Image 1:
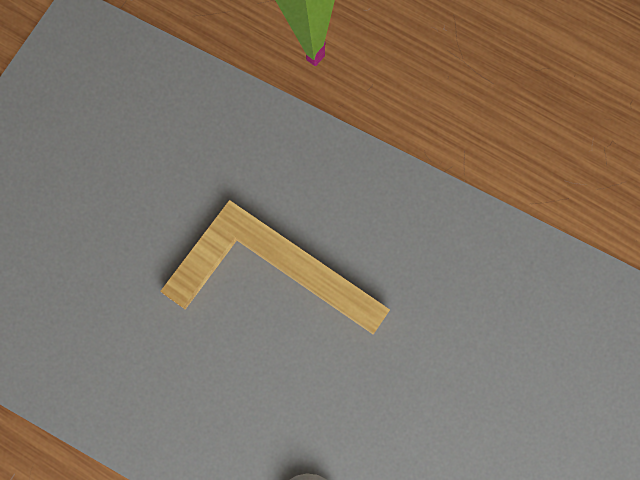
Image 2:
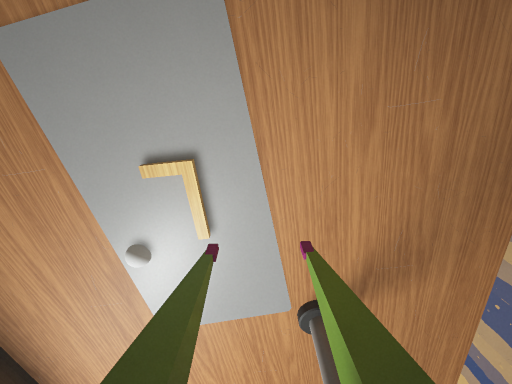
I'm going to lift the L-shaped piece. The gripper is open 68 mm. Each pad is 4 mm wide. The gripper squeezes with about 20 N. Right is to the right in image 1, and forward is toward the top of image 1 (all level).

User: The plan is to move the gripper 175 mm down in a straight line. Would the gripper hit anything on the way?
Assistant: No
